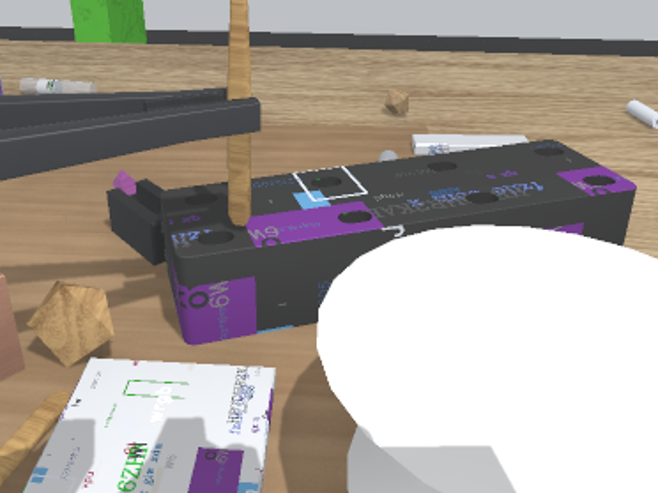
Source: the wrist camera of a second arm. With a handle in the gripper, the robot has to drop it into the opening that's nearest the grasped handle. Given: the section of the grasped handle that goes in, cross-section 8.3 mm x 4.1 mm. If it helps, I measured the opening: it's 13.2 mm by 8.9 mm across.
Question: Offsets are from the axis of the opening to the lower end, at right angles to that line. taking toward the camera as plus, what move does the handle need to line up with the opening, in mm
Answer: +4 mm
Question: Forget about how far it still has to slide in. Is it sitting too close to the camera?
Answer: No
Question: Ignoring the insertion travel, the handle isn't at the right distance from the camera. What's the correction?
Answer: Bring it closer to the camera.
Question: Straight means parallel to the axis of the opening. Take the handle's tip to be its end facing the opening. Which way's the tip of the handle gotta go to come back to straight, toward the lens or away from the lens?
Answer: Toward
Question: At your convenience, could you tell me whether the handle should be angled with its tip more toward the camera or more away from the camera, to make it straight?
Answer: Toward
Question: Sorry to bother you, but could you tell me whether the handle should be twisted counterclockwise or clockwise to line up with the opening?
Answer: Counterclockwise
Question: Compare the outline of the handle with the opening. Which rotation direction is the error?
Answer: Clockwise
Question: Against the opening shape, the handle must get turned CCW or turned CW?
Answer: CCW
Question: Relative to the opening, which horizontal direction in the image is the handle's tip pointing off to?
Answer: Left
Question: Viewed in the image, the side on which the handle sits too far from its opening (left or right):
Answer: Right
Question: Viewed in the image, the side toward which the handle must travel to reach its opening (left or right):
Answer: Left
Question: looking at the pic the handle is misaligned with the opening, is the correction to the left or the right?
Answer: to the left
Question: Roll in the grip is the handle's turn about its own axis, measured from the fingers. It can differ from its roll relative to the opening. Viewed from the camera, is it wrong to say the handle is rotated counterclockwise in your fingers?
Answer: Yes
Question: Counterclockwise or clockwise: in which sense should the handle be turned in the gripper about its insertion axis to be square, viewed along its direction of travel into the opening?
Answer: Counterclockwise
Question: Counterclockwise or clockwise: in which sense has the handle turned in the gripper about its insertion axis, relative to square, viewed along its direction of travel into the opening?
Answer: Clockwise
